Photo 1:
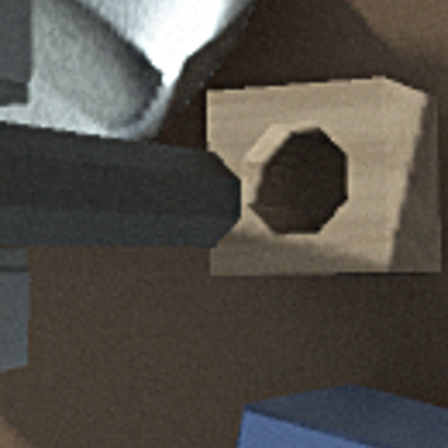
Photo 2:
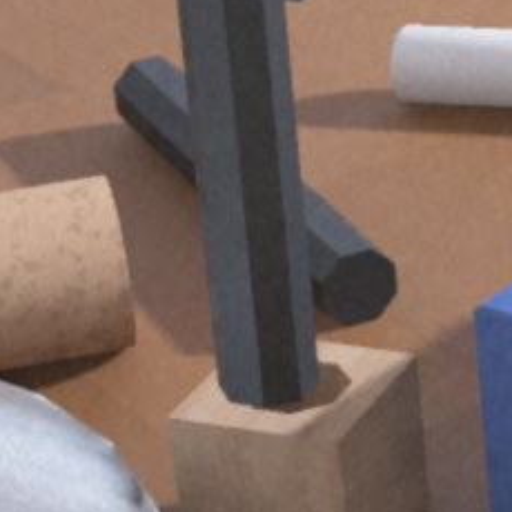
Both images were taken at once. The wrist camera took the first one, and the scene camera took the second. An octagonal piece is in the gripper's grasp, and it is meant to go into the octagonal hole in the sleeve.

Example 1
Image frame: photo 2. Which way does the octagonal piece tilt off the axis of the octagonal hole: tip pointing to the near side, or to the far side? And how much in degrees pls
0°

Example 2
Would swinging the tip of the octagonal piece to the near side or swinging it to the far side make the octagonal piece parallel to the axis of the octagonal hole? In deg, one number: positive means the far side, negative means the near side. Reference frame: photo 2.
0

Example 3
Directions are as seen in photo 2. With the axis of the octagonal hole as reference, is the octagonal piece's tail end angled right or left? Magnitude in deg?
Right, 1°

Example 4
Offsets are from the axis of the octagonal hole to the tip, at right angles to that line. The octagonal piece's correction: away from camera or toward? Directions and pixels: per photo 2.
Away from the camera.

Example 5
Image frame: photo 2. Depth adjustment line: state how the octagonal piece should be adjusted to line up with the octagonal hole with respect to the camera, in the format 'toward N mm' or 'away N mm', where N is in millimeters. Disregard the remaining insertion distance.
away 10 mm
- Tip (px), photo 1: (196, 200)
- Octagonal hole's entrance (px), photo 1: (294, 179)
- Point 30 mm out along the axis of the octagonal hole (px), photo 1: (183, 160)
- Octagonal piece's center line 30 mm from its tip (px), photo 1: (67, 189)
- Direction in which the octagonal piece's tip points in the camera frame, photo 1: [0.44, 0.03, 0.90]
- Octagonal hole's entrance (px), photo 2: (294, 385)
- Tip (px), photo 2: (269, 383)
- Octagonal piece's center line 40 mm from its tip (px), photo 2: (237, 70)
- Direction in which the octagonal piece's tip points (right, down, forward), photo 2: [0.00, 0.89, 0.46]
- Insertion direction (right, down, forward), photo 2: [0.01, 0.89, 0.46]
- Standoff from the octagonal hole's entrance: 6 mm
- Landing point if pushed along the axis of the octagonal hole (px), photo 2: (274, 427)
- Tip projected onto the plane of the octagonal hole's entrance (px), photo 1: (217, 202)

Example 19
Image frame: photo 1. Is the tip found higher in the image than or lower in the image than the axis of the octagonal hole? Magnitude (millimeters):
Lower, 4 mm

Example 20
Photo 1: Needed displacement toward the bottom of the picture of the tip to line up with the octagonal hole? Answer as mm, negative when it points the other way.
-4
